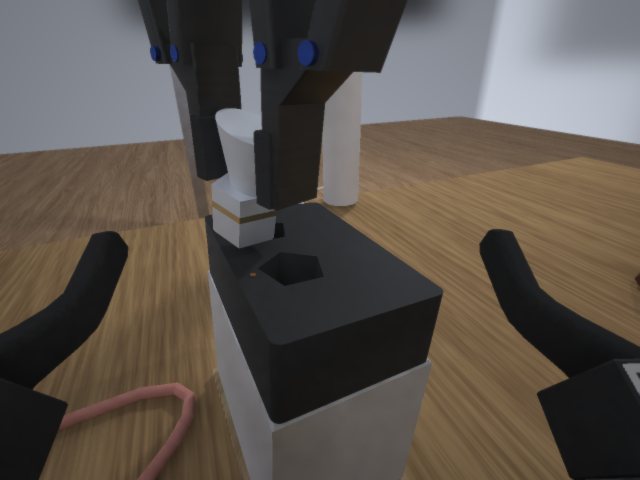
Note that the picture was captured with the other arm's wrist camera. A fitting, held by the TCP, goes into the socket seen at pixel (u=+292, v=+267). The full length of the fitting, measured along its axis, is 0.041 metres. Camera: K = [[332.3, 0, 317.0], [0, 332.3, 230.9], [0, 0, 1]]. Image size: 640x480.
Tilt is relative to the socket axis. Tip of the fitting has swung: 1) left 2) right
1

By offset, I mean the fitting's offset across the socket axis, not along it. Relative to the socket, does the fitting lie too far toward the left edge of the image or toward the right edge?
It lies too far toward the left edge.

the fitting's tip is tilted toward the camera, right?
no

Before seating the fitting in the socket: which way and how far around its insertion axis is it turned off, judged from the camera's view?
counterclockwise 9°

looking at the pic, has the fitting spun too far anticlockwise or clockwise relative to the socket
anticlockwise

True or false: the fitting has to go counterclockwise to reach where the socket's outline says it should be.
False.

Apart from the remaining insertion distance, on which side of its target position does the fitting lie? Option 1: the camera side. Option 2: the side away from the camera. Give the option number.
2

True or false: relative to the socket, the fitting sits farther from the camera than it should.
True

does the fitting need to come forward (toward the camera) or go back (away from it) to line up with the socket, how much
forward, 18.8 mm
